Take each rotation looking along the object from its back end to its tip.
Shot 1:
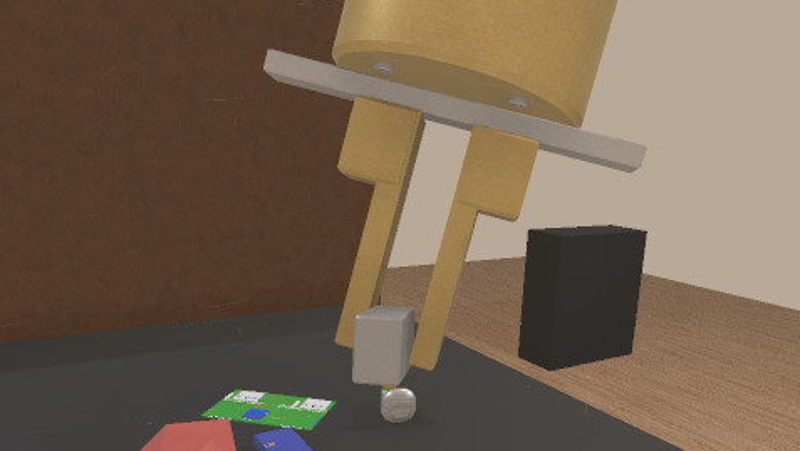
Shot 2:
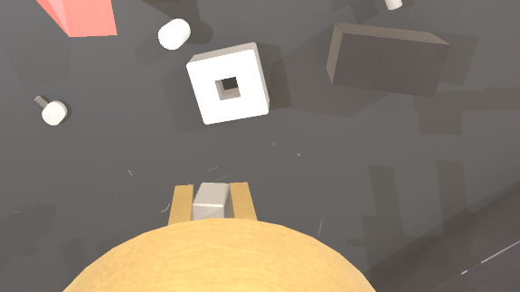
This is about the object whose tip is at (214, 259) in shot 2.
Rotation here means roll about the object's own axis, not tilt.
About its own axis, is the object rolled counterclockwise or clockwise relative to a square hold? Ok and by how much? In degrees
clockwise, 12°
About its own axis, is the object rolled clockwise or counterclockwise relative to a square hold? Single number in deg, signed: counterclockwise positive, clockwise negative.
-12
